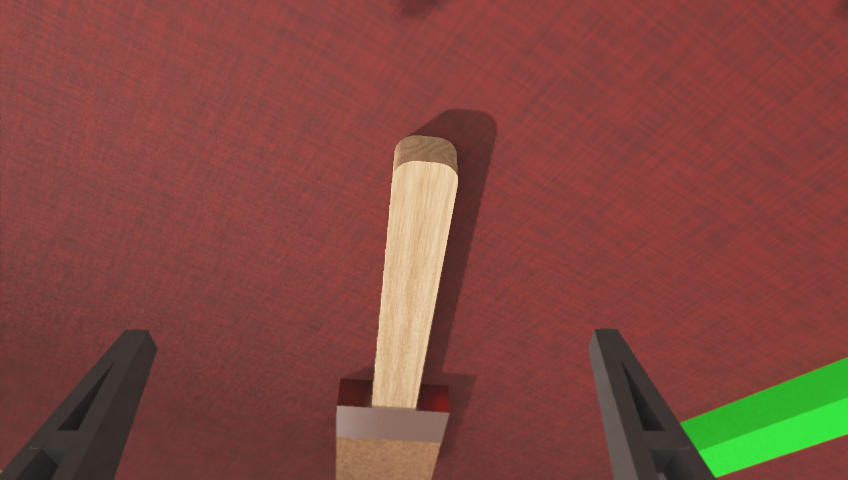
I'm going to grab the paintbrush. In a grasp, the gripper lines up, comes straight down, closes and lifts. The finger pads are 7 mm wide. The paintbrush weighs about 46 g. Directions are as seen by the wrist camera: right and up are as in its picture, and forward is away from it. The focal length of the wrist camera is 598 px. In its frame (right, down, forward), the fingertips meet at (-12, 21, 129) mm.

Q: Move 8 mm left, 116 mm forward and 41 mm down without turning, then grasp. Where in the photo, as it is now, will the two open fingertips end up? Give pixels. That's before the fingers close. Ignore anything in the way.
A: (261, 393) and (492, 393)

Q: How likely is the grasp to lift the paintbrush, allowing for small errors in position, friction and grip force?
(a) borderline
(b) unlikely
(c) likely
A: c

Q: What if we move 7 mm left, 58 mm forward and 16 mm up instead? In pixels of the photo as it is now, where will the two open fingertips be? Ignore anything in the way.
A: (214, 257) and (517, 255)

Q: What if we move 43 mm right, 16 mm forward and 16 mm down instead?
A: (356, 393) and (749, 392)

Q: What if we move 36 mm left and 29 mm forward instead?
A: (65, 321) and (423, 320)

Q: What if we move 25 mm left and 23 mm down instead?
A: (36, 442) and (474, 443)

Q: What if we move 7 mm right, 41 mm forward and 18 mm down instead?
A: (241, 380) and (575, 380)
